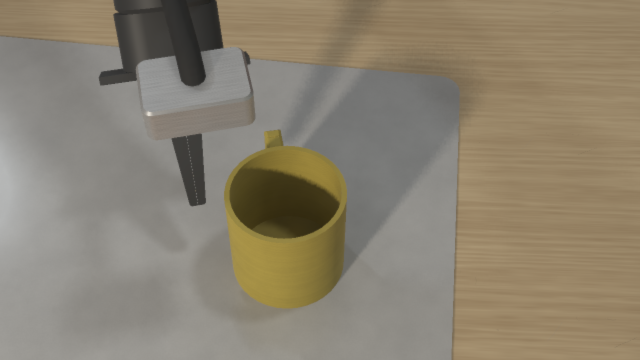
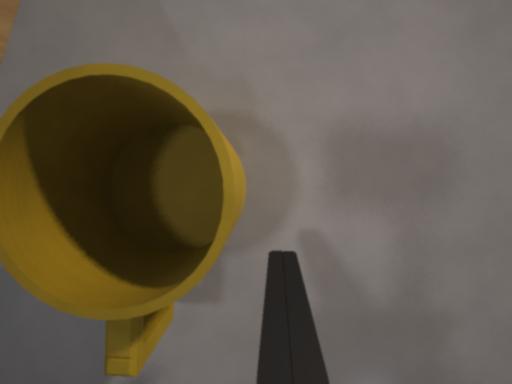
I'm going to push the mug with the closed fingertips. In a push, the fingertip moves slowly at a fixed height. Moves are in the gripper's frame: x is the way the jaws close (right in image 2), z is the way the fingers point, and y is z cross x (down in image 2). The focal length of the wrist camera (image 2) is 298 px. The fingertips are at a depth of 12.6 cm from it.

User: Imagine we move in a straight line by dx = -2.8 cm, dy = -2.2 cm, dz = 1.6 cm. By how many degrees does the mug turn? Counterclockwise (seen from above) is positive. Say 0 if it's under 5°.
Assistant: 15

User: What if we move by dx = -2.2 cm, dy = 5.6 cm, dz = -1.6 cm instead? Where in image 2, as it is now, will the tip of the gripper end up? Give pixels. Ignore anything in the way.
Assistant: (232, 356)

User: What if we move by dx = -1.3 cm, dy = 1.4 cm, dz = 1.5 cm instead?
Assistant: (252, 250)

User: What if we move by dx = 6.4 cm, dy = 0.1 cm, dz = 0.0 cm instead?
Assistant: (432, 257)

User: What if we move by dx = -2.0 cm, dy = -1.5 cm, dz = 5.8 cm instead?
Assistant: (241, 154)

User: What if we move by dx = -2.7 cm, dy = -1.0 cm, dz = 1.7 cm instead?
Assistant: (221, 210)

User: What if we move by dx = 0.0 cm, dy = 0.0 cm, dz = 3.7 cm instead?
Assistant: (277, 199)

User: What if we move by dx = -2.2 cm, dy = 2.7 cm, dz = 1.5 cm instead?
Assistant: (234, 265)

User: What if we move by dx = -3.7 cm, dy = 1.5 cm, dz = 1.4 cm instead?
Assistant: (204, 251)
